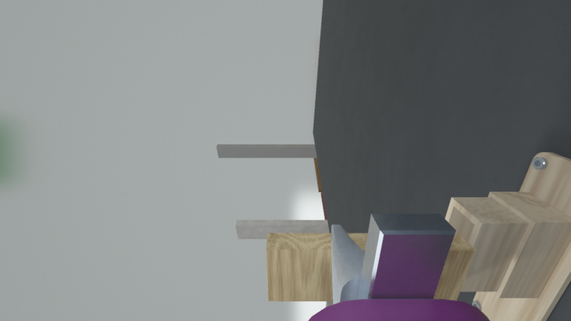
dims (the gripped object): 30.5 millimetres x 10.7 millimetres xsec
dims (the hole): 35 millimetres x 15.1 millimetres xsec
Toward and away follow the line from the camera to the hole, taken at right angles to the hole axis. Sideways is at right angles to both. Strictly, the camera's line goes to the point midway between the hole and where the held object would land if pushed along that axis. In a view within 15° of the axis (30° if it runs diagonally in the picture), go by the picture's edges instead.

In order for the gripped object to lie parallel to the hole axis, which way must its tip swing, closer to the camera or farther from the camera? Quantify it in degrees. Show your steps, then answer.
If it were straight, the gripped object would be seen about 58° from end-on
It's seen about 58° from end-on
Its rear end leans 58 - 58 = 0°
Answer: 0°

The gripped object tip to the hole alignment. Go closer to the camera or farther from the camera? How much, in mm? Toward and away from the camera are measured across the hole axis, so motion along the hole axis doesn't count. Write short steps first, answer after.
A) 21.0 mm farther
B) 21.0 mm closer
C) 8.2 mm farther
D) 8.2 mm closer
Tip at (458, 268), hole at (453, 243)
Gap along the axis ≈ 5.5 mm
Pushed straight in, it lands at (470, 268)
Its miss has a component of 11.2 px closer to the camera
Scale that way ≈ 1.37 px/mm
Offset = 11.2 / 1.37 = 8.2 mm
Answer: C

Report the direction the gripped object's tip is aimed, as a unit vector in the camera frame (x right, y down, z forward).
[1.00, 0.00, 0.00]

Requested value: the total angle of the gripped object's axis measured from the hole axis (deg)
0
